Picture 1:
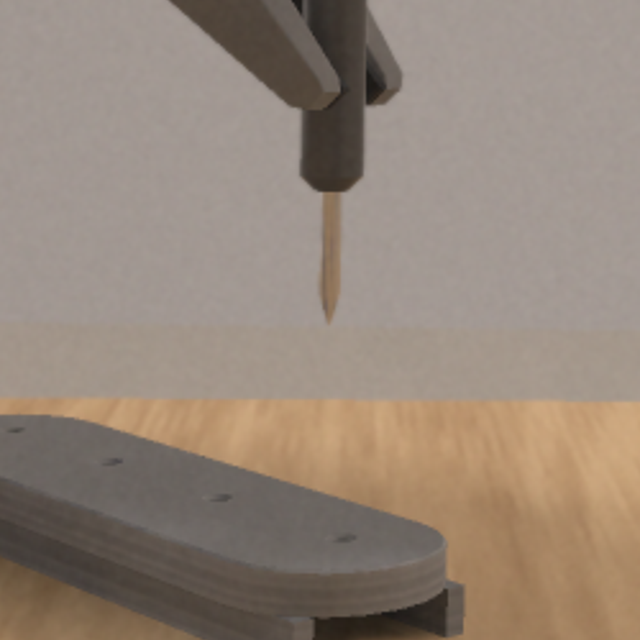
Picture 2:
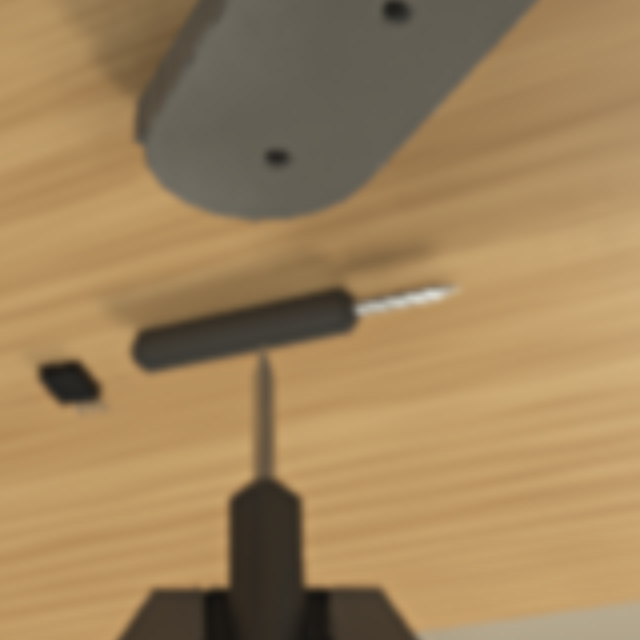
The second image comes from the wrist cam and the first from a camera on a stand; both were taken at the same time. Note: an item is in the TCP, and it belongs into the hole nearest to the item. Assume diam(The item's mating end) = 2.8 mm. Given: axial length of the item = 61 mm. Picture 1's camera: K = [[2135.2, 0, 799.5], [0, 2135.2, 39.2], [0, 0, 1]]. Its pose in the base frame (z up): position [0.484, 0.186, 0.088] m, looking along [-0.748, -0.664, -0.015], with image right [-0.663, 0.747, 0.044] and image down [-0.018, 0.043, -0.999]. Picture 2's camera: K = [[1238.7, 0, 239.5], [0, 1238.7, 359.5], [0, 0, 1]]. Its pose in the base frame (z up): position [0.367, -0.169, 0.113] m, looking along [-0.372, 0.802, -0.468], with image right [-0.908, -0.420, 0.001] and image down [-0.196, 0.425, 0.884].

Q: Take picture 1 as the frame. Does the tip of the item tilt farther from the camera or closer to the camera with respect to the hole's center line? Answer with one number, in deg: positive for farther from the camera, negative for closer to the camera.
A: -1
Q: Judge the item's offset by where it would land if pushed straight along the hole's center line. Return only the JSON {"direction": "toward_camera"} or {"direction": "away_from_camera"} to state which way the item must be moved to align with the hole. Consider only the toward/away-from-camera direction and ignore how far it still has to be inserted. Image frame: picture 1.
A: {"direction": "away_from_camera"}
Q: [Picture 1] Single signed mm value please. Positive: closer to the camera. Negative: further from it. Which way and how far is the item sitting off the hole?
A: 0.9
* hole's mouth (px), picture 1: x=341, y=537
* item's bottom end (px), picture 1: x=329, y=324
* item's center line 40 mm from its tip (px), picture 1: x=334, y=29
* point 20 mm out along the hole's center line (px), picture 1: x=347, y=391
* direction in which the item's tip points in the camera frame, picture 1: [-0.02, 1.00, 0.00]
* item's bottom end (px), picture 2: x=262, y=346
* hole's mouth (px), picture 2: x=276, y=159
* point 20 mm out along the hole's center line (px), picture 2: x=279, y=288
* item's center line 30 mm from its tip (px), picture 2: x=266, y=586
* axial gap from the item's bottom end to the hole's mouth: 29.3 mm
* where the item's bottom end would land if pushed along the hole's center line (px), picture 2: x=260, y=150
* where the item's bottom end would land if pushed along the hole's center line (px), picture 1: x=320, y=539
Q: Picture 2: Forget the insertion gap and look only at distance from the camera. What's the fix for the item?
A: Move it away from the camera.
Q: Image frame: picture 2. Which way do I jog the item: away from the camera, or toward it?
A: away
